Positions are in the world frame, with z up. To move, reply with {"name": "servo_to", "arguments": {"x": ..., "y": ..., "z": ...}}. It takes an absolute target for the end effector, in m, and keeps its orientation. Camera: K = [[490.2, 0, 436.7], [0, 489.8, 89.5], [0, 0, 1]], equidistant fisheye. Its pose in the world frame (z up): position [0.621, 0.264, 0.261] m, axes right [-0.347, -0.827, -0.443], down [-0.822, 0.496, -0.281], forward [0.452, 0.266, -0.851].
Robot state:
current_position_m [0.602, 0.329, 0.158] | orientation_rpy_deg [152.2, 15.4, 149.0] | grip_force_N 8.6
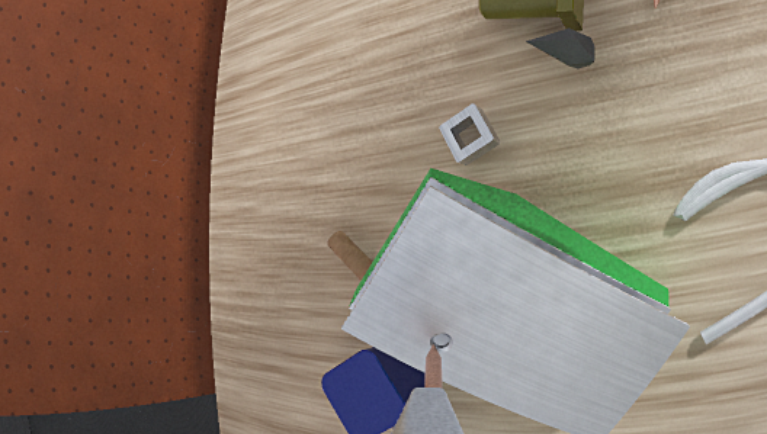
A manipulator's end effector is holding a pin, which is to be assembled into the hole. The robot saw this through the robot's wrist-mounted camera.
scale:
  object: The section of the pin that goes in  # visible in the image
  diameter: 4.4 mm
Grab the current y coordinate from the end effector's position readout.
0.329 m

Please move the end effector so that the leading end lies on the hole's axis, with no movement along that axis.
{"name": "servo_to", "arguments": {"x": 0.601, "y": 0.327, "z": 0.157}}
